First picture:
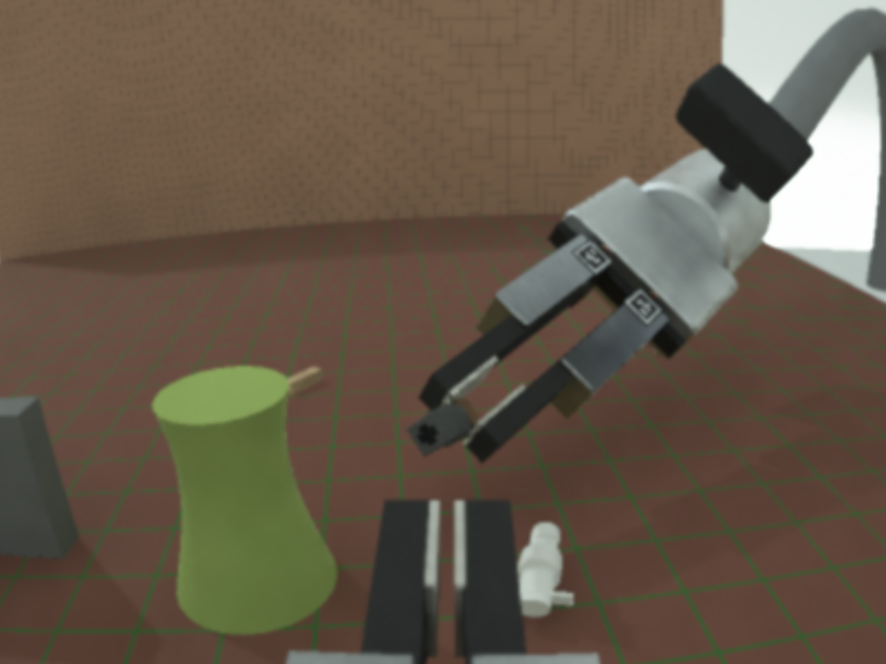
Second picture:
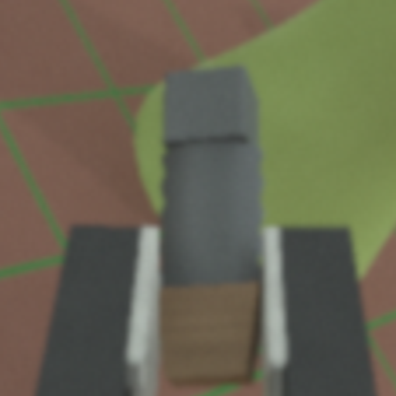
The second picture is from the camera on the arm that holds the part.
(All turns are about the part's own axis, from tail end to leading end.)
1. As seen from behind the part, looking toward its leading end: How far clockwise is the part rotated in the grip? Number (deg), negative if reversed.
-12.0
